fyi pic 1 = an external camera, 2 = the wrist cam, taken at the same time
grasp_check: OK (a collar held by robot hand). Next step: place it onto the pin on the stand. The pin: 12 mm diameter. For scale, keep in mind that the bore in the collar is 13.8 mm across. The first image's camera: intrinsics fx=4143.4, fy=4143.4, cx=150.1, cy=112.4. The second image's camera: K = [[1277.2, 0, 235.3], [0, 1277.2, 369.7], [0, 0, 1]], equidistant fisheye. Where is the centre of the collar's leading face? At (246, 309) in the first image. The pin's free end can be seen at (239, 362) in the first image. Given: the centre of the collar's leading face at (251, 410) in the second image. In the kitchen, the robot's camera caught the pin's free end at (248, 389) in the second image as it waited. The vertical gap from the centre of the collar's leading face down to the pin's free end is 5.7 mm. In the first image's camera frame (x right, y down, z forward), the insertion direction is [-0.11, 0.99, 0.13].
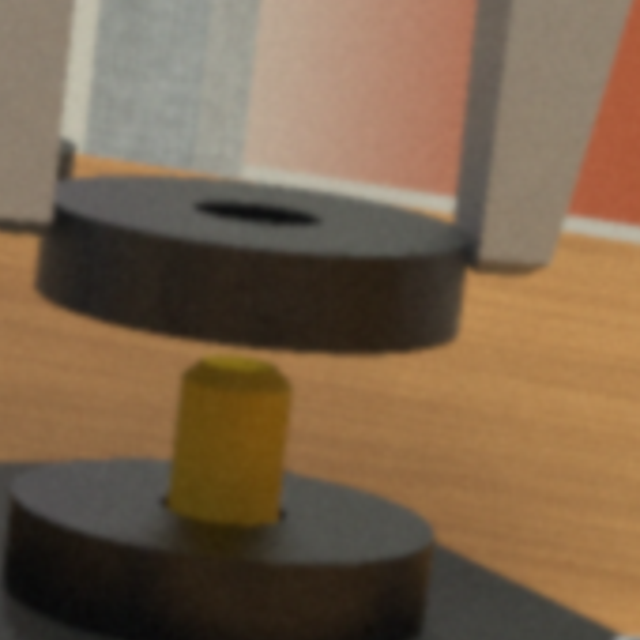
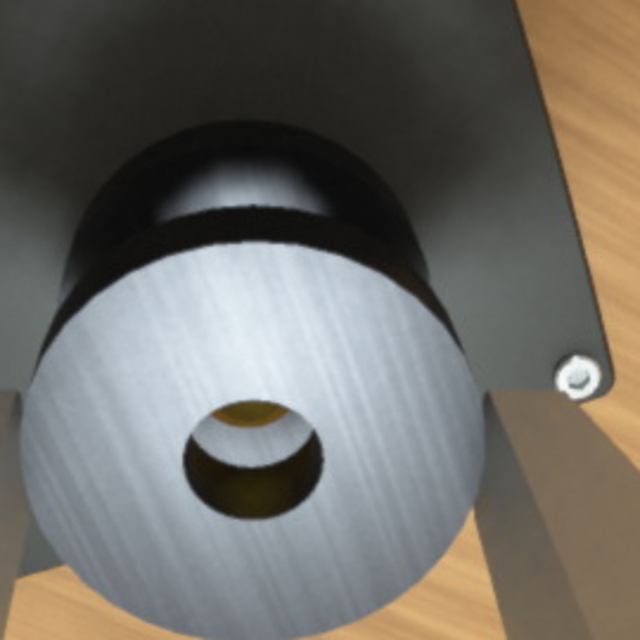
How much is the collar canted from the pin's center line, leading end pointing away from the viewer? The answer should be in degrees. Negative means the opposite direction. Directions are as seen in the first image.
0
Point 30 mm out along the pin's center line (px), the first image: (270, 84)
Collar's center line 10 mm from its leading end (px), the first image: (256, 217)
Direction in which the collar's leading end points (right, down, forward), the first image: [-0.11, 0.99, 0.13]
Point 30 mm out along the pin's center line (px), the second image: (253, 549)
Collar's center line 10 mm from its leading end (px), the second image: (253, 459)
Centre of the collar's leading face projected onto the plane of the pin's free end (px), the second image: (250, 384)
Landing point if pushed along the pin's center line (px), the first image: (240, 362)
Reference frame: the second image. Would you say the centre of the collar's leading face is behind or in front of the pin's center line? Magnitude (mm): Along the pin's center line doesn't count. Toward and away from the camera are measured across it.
0.6 mm in front
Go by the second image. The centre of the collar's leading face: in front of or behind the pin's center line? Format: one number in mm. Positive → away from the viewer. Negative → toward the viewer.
-0.6
